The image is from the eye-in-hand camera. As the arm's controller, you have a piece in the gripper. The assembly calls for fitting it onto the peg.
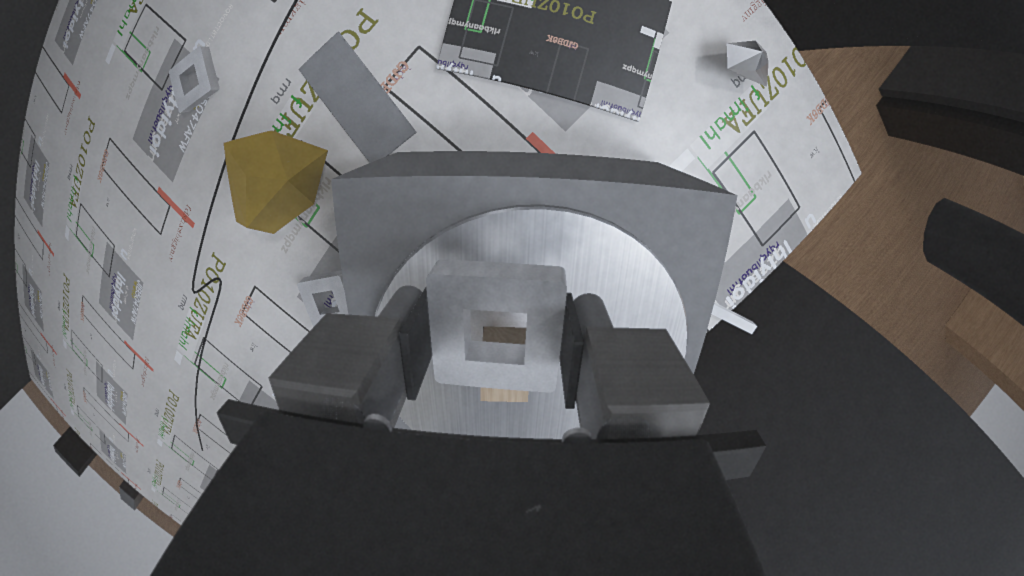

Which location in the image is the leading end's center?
(498, 318)
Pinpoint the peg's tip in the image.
(504, 383)
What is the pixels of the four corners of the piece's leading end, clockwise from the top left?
(435, 258), (566, 266), (555, 371), (442, 362)
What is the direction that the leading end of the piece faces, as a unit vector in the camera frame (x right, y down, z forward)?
[0.08, -0.44, 0.89]
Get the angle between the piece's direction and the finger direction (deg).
4.2
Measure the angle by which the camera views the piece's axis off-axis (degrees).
31.5
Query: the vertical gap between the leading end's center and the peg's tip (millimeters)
2.3
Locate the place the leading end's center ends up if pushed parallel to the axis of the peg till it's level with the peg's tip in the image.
(499, 315)
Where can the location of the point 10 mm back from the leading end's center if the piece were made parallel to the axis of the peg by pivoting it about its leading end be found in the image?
(498, 335)
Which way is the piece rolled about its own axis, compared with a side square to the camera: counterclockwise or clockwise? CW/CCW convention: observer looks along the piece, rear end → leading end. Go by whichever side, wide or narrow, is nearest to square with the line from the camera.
counterclockwise
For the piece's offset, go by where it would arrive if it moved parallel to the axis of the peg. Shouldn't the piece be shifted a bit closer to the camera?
No
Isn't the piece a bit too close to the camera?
Yes
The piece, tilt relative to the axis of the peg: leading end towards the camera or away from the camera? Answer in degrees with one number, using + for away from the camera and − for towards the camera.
-1.5
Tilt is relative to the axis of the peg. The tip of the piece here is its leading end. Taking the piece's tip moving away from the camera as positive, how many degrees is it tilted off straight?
-1.5°
